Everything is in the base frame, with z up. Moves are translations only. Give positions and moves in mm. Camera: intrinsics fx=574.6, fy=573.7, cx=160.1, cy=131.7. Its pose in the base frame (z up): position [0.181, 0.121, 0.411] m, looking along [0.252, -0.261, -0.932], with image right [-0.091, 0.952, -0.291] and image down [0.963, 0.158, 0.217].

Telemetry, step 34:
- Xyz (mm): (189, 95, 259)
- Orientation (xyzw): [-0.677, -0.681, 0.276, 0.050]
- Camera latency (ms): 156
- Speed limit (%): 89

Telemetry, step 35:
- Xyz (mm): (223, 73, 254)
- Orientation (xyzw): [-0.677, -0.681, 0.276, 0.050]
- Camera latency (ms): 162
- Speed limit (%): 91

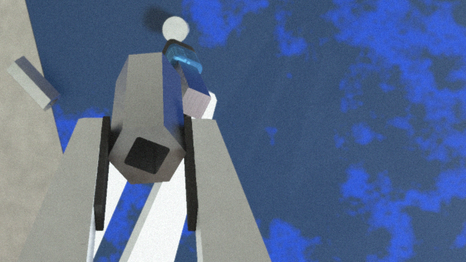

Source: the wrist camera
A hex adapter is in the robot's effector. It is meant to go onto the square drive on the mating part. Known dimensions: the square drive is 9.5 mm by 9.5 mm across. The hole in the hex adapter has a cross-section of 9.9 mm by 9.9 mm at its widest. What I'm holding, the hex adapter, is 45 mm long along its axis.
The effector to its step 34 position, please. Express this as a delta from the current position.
(-34, 22, 5)

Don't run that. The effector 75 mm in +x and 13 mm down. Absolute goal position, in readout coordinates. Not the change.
(298, 73, 241)
